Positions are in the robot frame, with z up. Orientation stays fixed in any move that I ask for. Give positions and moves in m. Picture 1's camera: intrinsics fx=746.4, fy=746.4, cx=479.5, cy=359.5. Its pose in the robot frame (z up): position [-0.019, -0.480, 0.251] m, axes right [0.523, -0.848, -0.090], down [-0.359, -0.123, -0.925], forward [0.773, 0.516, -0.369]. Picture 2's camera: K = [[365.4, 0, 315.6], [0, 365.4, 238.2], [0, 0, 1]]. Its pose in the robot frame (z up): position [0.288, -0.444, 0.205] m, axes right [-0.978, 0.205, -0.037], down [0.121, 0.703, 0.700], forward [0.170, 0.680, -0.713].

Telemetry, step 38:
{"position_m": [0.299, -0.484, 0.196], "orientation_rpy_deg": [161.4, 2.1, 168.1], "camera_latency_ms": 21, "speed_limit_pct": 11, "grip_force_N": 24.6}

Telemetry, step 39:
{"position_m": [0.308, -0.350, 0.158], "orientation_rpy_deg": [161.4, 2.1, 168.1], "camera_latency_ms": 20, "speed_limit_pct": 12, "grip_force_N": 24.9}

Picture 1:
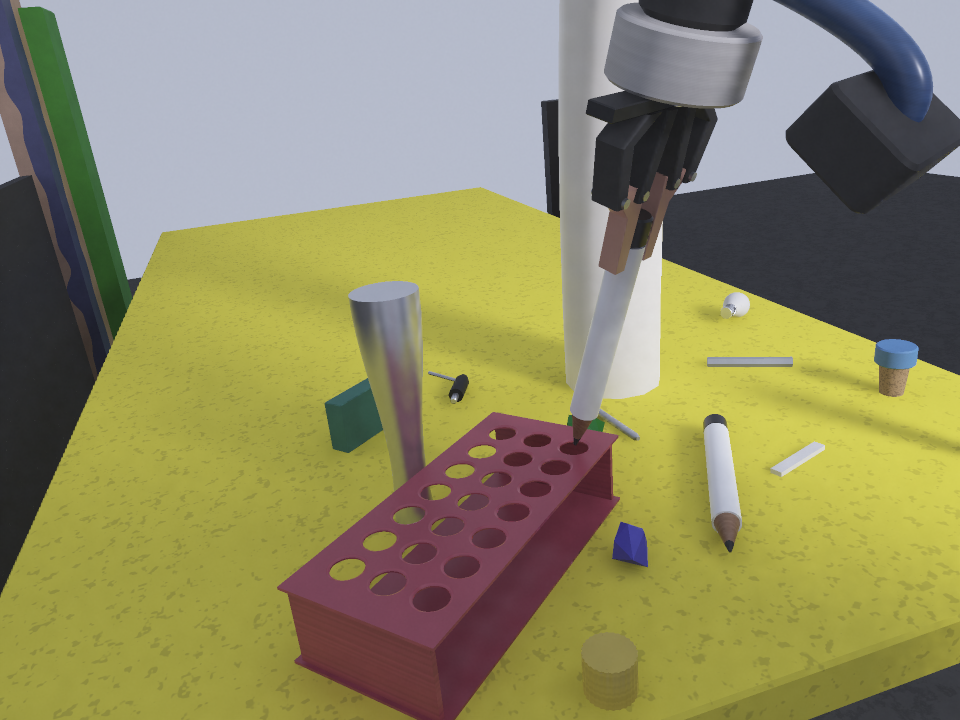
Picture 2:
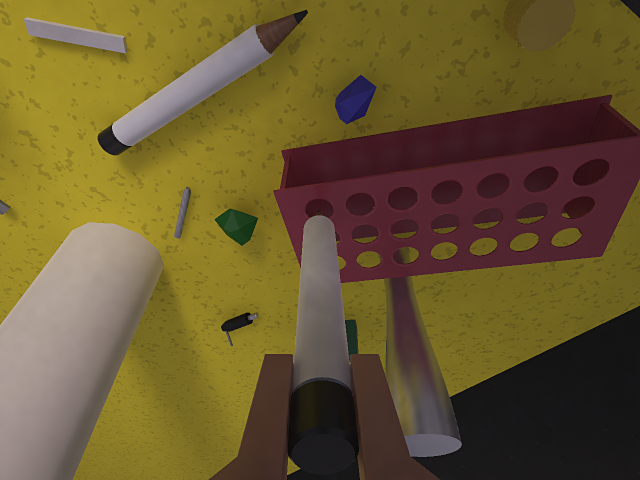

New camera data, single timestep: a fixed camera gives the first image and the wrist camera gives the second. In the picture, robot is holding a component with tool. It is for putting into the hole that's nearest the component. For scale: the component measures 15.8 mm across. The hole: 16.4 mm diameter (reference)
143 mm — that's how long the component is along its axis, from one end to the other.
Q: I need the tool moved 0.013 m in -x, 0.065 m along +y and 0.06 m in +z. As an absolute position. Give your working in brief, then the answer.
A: Now at [0.308, -0.350, 0.158]
Move by [-0.013, 0.065, 0.060]
x: 0.308 - 0.013 = 0.295
y: -0.350 + 0.065 = -0.285
z: 0.158 + 0.060 = 0.218
Answer: [0.295, -0.285, 0.218]

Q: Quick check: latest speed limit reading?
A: 12%

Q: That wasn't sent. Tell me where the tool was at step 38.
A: [0.299, -0.484, 0.196]
